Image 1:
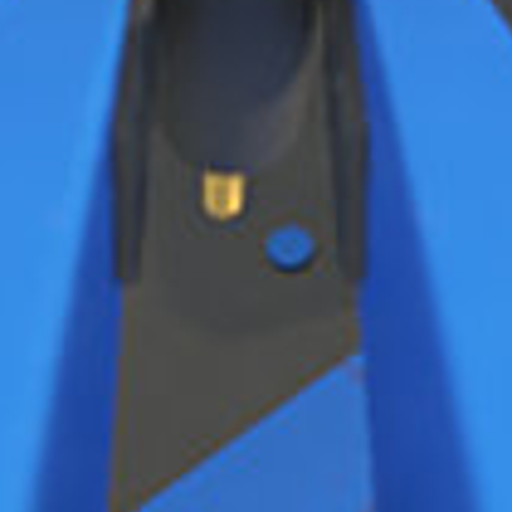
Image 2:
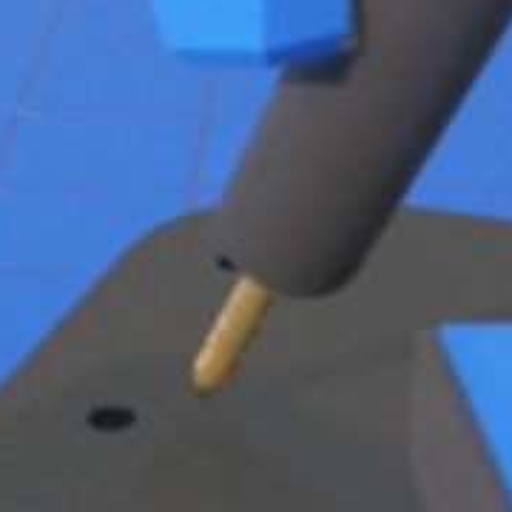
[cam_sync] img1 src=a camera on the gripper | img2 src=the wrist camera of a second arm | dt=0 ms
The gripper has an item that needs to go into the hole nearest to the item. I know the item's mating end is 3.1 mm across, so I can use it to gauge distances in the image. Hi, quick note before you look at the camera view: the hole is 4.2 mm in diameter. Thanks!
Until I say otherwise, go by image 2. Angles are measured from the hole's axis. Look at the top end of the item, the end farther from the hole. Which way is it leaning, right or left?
Right
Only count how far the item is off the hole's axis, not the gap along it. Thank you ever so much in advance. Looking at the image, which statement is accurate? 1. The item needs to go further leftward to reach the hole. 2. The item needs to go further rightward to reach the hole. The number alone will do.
1
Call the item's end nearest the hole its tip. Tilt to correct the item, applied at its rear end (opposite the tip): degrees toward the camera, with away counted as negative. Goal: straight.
-30°
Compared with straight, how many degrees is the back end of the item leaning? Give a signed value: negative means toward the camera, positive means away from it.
-30°
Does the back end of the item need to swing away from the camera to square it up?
Yes
